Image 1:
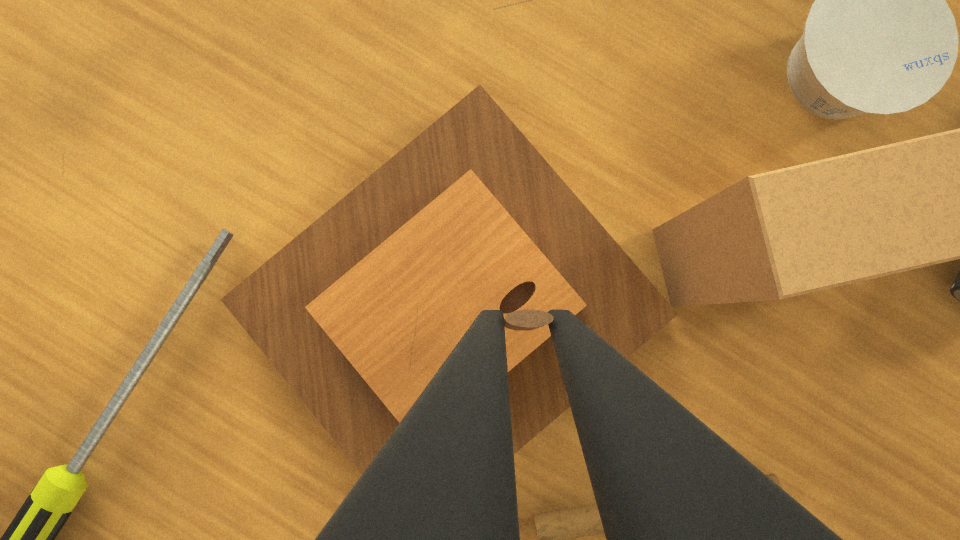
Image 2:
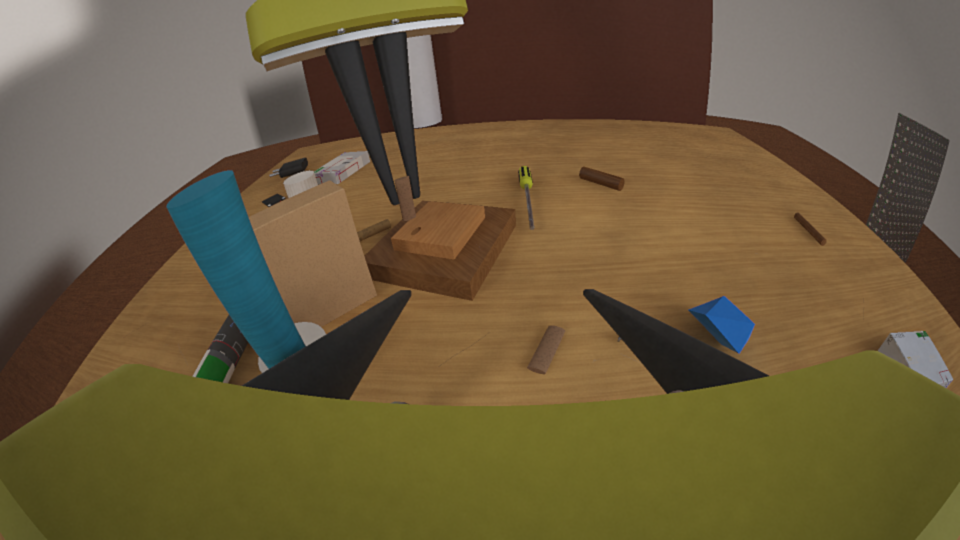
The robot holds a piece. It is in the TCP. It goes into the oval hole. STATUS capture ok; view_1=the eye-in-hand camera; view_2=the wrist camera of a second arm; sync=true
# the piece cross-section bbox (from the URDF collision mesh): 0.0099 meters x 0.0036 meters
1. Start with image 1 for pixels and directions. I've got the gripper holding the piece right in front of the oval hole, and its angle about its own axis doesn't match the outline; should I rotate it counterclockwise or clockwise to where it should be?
Rotate it 40.0° counterclockwise.
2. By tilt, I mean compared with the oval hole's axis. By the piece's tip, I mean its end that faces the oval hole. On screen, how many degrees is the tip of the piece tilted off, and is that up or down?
2.2°, down
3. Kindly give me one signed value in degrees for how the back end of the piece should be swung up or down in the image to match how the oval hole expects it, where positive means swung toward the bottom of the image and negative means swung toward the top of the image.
+2.2°
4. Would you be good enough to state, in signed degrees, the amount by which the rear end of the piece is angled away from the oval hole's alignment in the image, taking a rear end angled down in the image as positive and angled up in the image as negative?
-2.2°
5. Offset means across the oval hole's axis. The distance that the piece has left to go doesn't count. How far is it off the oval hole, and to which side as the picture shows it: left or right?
1 mm to the right
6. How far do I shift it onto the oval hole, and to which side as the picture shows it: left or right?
1 mm to the left
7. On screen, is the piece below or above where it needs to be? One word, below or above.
below
